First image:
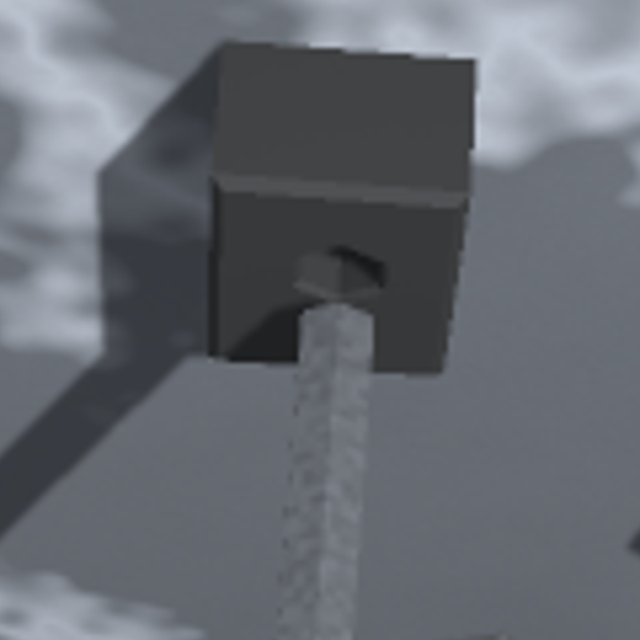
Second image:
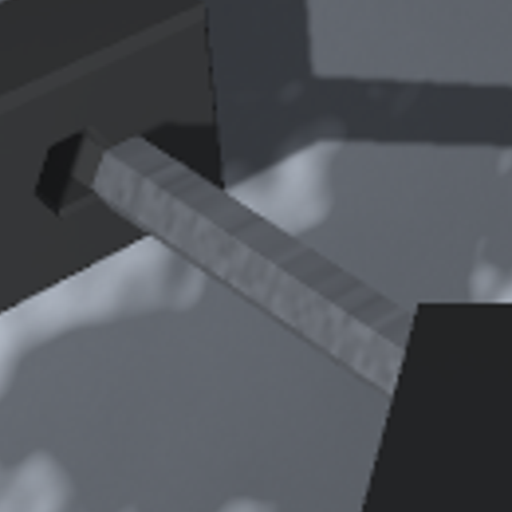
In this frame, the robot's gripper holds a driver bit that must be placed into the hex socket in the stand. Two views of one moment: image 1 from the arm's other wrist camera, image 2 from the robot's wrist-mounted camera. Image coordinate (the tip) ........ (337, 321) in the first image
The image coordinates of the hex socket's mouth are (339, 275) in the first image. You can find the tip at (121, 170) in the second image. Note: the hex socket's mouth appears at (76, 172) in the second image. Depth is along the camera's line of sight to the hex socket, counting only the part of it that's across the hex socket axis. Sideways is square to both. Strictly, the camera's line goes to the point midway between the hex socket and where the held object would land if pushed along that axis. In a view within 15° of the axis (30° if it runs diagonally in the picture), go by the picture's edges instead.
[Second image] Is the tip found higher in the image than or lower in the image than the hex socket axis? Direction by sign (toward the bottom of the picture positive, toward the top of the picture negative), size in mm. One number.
-1.9

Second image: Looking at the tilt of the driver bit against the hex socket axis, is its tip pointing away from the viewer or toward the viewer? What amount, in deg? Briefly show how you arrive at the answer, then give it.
Tip at (121, 170)
20 mm back along its center line: (299, 289)
If it were straight, that would be at (300, 288)
The difference has a component of 0.1 px away from the viewer
At about 9.42 px/mm, that's 0.1 / 9.42 = 0.0 mm
Its back end leans asin(0.0 / 20) = 0° that way
Final answer: 0°

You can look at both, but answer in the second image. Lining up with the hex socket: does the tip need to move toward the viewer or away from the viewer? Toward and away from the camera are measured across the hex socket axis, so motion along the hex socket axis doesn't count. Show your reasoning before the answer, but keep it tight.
The second image: tip at (121, 170), hex socket at (76, 172)
The first image: tip at (337, 321), hex socket at (339, 275)
Let g be the gap along the axis, d the offset away from the second image's camera, and s the offset downward in the second image
s ≈ -1.9 mm
In the second image it looks 2.6 mm out along the axis: 0.7 g + 0.71 d + 0.01 s = 2.6
In the first image it looks 0.1 mm across the axis (right is positive): -0.8 d - 0.61 s = 0.1
Solving: g = 2.4 mm, d = 1.3 mm
Final answer: Toward

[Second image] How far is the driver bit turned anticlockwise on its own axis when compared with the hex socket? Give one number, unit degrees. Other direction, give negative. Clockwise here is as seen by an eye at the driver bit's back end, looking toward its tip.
-1
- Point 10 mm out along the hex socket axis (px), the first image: (331, 398)
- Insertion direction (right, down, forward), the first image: [0.06, -0.89, 0.45]
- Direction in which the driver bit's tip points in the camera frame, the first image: [0.07, -0.89, 0.45]
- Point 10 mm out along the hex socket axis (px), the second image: (160, 229)
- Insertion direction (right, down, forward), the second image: [-0.70, -0.38, 0.60]
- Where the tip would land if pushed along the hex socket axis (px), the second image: (103, 158)
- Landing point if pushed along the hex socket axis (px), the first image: (339, 294)
